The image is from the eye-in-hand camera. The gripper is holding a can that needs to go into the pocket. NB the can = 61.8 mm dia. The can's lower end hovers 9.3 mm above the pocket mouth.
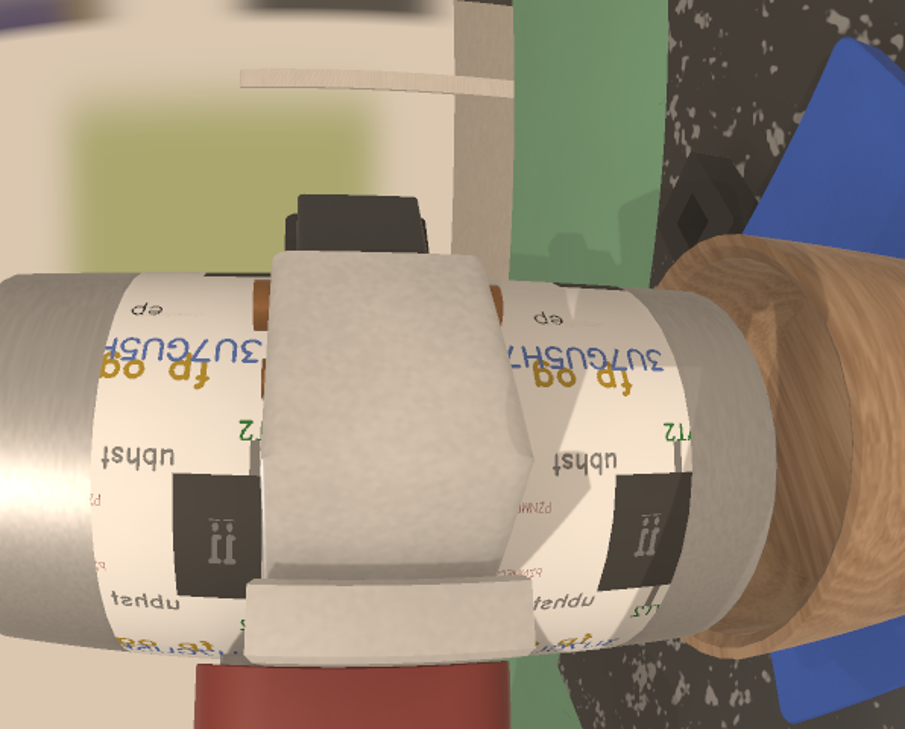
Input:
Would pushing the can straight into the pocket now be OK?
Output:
Yes. It's lined up and straight, so push it straight in.
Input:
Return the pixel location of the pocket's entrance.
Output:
(713, 447)
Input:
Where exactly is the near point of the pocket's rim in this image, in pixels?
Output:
(843, 437)
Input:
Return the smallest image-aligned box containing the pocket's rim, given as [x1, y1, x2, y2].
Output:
[628, 258, 841, 635]
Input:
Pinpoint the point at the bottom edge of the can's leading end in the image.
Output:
(670, 620)
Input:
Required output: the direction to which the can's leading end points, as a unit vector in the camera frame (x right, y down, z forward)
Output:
[1.00, 0.02, -0.03]
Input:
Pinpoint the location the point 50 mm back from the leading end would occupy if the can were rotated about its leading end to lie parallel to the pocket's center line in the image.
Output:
(411, 470)
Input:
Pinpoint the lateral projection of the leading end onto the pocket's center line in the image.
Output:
(674, 449)
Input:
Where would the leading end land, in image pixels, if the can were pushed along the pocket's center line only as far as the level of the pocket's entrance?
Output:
(716, 462)
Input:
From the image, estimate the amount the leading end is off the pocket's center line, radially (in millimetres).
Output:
2.9 mm
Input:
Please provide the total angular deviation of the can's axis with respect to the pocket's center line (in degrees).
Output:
0.3 deg
